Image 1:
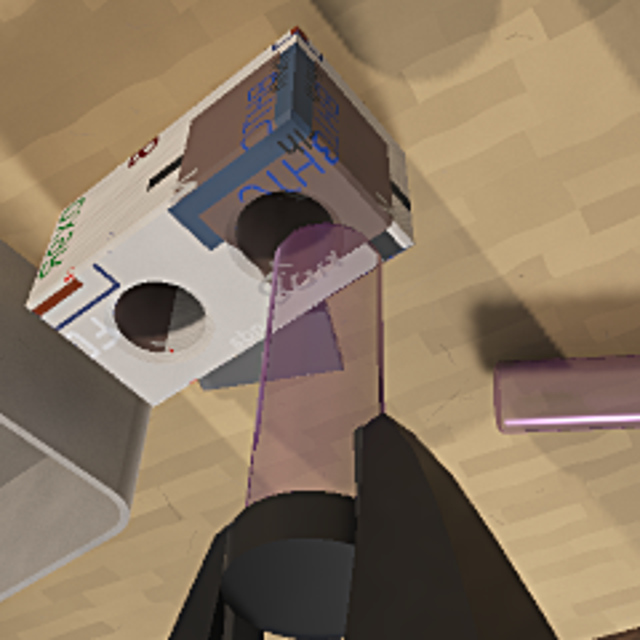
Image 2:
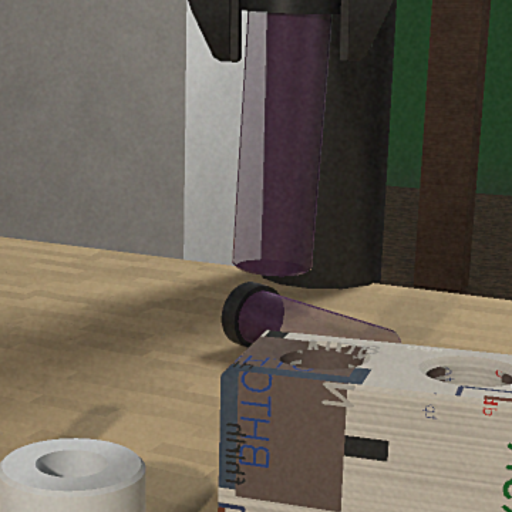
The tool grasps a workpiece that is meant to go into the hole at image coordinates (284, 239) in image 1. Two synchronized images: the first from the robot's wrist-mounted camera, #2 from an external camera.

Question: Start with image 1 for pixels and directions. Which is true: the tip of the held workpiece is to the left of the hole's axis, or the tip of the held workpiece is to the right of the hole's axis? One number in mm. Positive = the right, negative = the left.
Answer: +9.5

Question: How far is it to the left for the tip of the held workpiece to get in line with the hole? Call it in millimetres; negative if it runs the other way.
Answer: +9.5

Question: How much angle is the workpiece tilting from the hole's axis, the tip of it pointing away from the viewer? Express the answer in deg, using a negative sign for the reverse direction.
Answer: -2

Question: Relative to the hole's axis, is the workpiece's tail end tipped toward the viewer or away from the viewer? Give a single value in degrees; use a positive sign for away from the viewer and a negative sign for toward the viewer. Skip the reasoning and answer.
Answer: +2

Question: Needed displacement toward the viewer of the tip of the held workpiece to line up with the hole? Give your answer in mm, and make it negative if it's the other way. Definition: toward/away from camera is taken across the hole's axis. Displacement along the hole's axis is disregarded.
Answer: -11.1

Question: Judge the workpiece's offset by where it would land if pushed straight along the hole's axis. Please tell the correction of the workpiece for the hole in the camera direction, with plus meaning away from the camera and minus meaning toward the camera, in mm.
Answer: +11.1 mm
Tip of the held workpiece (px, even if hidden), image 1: [328, 264]
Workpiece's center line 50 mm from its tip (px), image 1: [318, 453]
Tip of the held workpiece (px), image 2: [271, 267]
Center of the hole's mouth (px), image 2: [321, 354]
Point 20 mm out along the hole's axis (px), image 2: [324, 284]
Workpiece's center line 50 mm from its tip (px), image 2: [284, 83]
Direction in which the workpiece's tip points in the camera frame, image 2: [-0.03, 0.96, 0.29]
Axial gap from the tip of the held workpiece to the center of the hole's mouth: 24.1 mm
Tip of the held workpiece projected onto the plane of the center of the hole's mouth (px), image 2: [268, 351]
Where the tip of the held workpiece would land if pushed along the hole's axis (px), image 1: [328, 199]
